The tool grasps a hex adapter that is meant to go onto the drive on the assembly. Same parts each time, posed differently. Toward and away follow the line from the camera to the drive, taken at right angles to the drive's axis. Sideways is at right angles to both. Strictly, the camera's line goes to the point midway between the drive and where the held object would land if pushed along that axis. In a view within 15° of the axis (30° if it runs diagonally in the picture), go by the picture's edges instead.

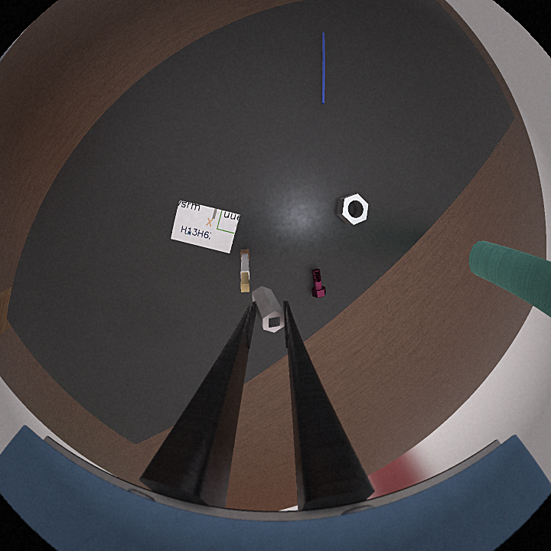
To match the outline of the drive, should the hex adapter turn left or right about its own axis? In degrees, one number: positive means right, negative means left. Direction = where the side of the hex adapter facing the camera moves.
0

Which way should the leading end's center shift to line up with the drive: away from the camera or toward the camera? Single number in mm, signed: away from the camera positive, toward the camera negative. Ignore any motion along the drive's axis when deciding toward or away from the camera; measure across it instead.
-2.4

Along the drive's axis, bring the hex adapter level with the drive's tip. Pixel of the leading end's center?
(260, 289)

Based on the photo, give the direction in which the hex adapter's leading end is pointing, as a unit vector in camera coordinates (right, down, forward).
[-0.28, -0.40, 0.87]

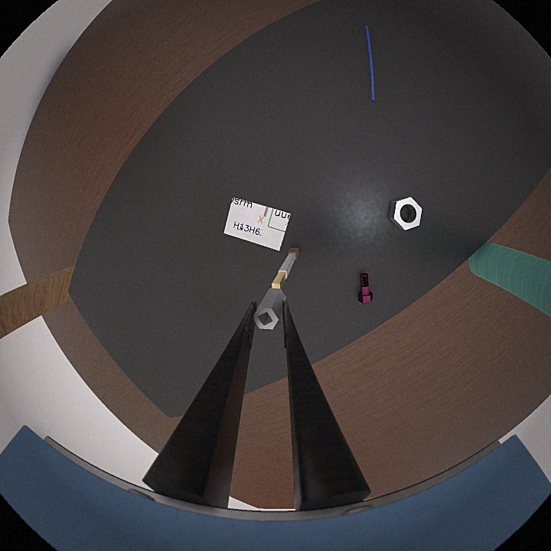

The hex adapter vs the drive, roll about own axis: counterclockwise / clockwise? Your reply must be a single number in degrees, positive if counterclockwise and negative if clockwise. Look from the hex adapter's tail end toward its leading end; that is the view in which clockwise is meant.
31

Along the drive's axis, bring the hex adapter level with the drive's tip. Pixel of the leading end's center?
(279, 288)

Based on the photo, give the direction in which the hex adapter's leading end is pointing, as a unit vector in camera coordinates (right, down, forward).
[0.18, -0.29, 0.94]

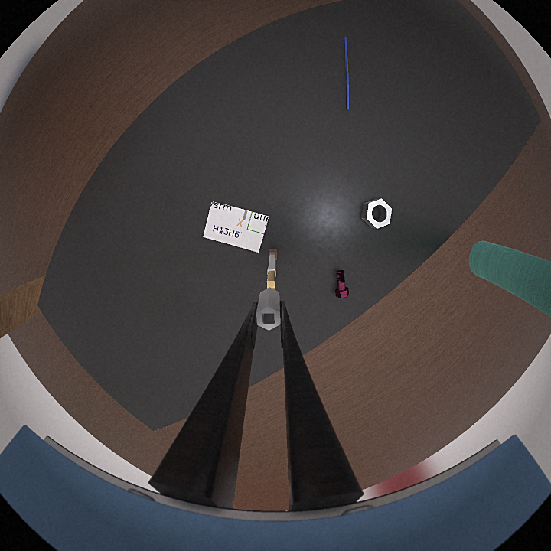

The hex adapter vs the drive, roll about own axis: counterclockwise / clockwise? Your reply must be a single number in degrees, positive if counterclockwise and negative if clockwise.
0

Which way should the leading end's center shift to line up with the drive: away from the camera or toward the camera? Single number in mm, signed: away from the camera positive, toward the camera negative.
0.0

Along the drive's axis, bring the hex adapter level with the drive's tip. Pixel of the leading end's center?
(270, 284)

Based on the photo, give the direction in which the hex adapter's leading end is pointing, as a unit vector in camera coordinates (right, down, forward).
[0.00, -0.28, 0.96]

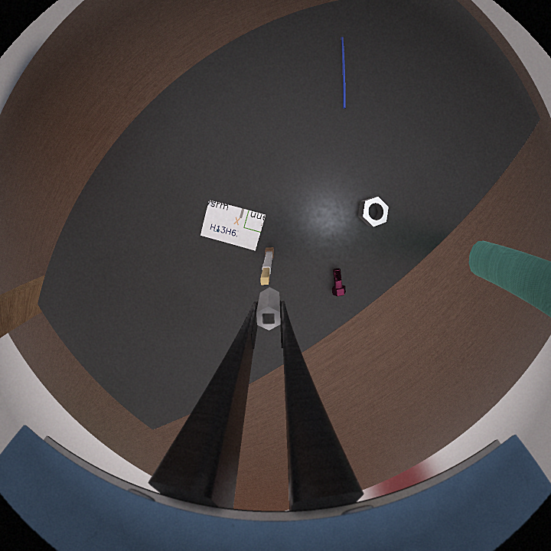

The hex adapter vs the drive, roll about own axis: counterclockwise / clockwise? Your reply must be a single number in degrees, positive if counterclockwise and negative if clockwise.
0

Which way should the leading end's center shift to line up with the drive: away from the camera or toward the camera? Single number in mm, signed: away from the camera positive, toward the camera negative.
-1.6

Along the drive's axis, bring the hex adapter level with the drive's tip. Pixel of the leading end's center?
(271, 283)

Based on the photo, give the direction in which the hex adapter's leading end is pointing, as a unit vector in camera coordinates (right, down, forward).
[0.00, -0.28, 0.96]

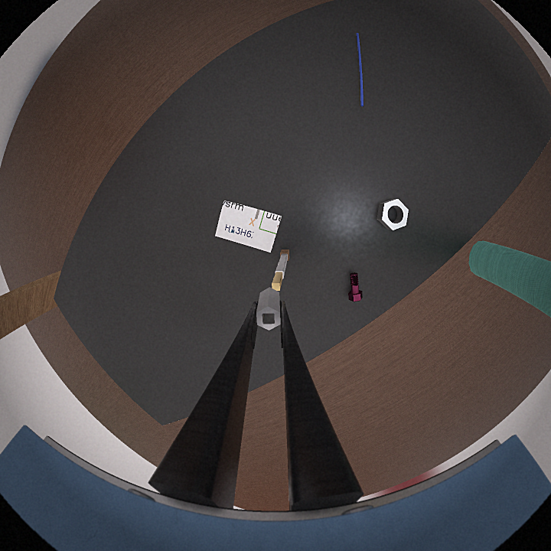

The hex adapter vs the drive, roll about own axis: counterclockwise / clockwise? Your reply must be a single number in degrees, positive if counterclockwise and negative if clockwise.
0

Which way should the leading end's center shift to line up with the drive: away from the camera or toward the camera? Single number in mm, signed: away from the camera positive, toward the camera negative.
-0.6

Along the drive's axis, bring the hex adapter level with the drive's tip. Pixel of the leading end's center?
(273, 286)

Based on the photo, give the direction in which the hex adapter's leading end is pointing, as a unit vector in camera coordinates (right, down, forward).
[0.00, -0.28, 0.96]

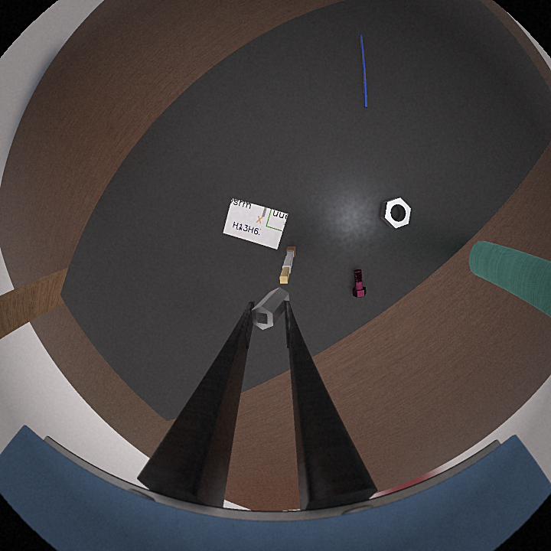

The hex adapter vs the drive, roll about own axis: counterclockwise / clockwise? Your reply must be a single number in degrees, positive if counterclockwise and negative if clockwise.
0

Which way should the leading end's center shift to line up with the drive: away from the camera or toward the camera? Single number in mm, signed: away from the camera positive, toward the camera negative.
-1.9

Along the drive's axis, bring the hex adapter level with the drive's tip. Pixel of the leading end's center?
(283, 282)

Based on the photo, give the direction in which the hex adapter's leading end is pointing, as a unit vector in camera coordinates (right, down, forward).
[0.34, -0.28, 0.90]

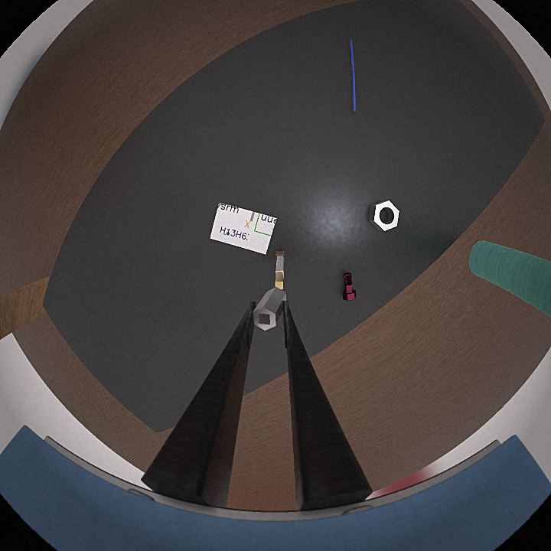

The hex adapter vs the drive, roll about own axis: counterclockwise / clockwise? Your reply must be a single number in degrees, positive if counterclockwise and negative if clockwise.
0

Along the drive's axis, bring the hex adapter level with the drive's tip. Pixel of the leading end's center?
(277, 285)

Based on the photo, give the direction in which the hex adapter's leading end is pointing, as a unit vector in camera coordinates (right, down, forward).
[0.23, -0.30, 0.93]
